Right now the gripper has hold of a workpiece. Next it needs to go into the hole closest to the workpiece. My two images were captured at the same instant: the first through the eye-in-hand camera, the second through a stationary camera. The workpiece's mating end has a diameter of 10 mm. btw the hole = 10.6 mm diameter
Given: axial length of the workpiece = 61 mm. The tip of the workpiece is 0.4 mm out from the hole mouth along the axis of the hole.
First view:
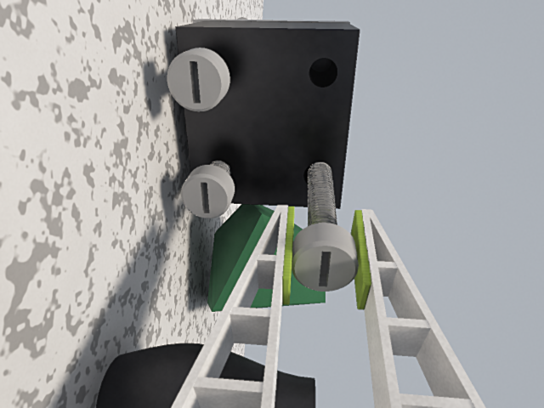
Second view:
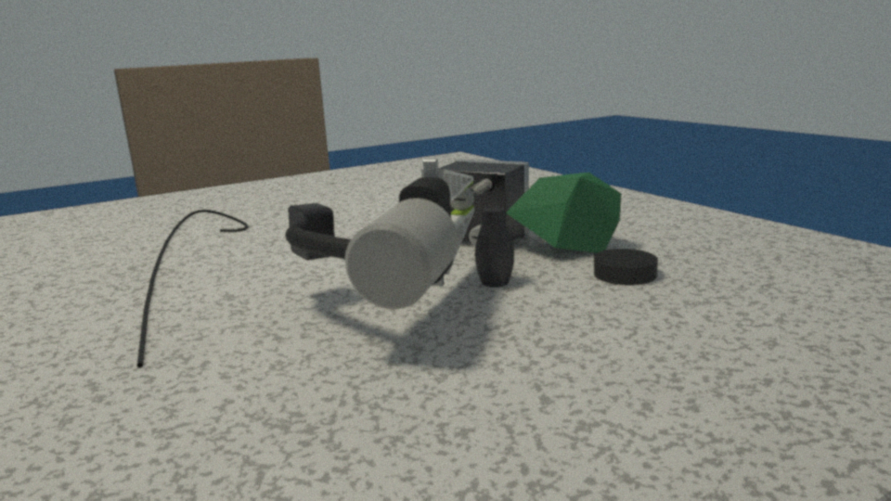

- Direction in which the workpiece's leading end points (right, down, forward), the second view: [0.43, -0.29, 0.85]
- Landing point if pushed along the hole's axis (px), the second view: (487, 184)
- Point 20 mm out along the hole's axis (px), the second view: (479, 190)
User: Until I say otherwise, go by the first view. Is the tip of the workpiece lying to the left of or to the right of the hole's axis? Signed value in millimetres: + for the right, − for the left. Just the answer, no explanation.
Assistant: 2
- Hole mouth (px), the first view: (316, 175)
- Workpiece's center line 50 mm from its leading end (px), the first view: (323, 245)
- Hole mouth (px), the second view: (489, 185)
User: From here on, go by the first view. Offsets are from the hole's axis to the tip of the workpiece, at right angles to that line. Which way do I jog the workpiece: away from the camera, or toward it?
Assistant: away
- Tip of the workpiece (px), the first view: (319, 172)
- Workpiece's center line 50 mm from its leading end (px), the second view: (464, 196)
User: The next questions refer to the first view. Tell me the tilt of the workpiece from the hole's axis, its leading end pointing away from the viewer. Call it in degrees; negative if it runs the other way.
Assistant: -3
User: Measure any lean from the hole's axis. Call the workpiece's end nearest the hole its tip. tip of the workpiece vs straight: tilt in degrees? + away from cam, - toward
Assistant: -3°
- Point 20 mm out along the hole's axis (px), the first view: (316, 197)
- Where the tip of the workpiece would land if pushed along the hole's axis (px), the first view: (319, 171)
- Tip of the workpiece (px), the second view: (487, 184)
